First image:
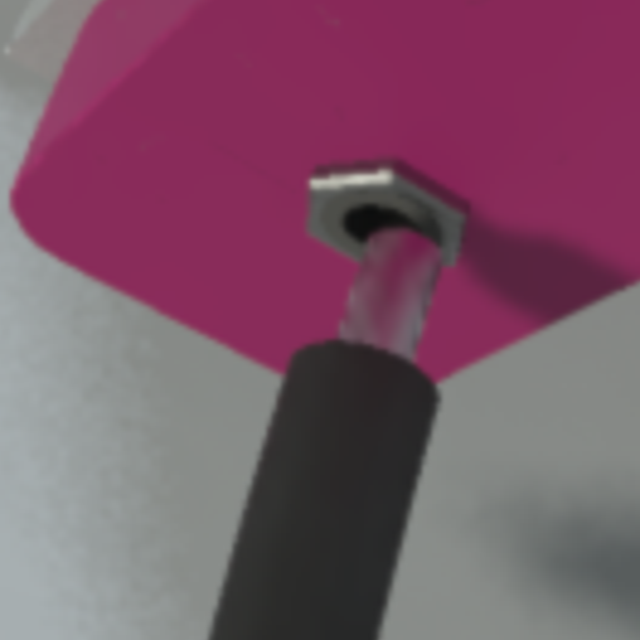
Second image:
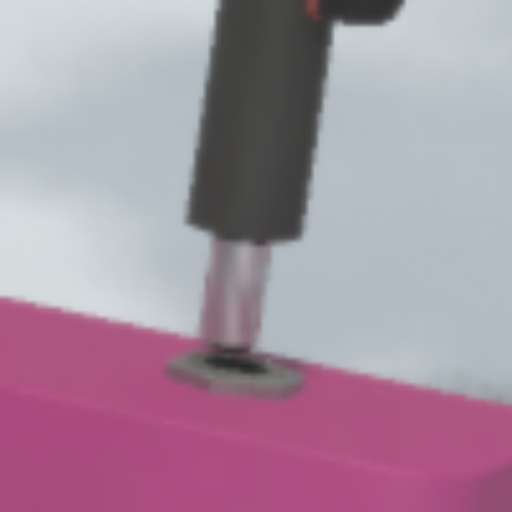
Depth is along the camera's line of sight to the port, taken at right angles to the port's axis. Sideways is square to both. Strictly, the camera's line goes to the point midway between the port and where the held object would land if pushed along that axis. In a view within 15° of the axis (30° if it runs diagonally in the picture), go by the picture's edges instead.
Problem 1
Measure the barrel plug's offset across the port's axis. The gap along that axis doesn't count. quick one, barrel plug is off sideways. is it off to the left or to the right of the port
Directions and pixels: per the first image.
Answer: to the right
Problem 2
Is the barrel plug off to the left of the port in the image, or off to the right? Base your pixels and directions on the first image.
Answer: It's off to the right.
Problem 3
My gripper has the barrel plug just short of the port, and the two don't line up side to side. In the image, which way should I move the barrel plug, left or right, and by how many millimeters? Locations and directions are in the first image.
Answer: Left, 2 mm
